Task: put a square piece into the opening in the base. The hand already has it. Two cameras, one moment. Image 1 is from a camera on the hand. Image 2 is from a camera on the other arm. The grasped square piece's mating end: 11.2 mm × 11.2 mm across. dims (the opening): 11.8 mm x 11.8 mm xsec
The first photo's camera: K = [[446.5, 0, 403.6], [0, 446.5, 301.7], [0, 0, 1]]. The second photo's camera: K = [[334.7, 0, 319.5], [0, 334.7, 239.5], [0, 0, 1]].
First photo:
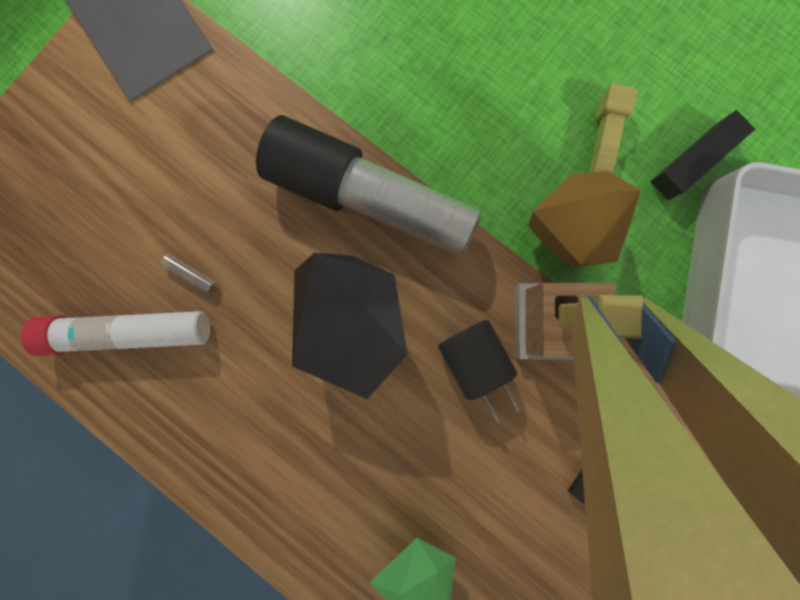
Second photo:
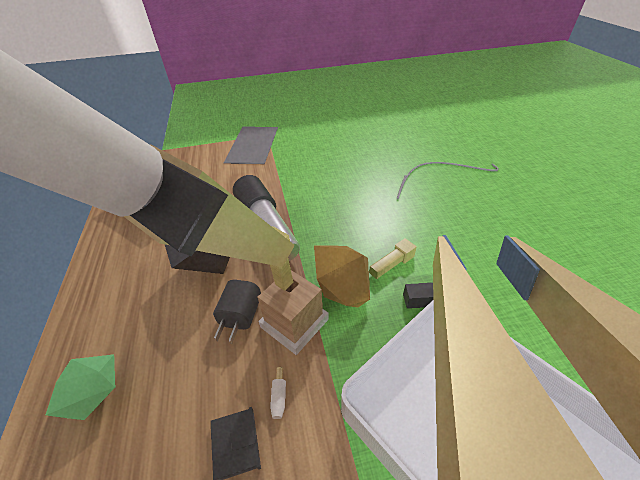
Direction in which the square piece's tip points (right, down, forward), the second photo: [0.07, 0.69, 0.72]
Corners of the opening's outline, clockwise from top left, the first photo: [555, 295], [579, 295], [579, 319], [555, 319]
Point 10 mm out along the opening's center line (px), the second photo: [287, 276]

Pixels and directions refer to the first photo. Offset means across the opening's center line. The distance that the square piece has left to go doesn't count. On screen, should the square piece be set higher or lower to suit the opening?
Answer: higher

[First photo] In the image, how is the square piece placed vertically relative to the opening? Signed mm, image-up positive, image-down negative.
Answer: -4.1 mm

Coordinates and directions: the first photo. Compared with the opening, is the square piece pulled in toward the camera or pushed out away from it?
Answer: Pulled in

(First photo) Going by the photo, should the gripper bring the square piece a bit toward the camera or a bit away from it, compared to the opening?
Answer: A bit away from the camera, 1.0 mm.
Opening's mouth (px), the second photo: [289, 284]
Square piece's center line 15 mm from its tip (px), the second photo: [281, 271]
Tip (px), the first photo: [570, 315]
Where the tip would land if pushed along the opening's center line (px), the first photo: [566, 316]
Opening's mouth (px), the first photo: [567, 307]
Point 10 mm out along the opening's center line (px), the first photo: [574, 306]
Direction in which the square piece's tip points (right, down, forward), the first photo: [0.03, 0.02, 1.00]
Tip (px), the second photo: [284, 283]

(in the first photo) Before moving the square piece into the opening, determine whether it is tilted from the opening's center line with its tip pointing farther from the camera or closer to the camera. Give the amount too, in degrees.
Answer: 1.1° farther
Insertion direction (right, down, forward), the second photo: [0.03, 0.71, 0.71]
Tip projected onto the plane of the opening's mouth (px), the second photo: [285, 287]
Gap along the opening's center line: 6.0 mm
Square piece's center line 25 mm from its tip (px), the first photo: [591, 316]
